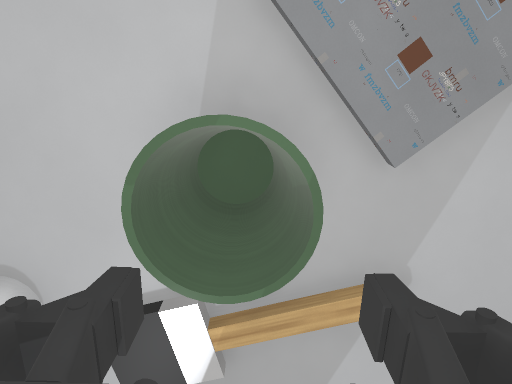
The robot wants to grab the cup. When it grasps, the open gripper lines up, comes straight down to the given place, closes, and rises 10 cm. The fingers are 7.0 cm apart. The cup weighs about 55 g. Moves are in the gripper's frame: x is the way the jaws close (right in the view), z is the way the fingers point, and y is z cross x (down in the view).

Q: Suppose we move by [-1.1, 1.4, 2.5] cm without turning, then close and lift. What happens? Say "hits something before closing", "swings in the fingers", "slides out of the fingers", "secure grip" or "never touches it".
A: slides out of the fingers
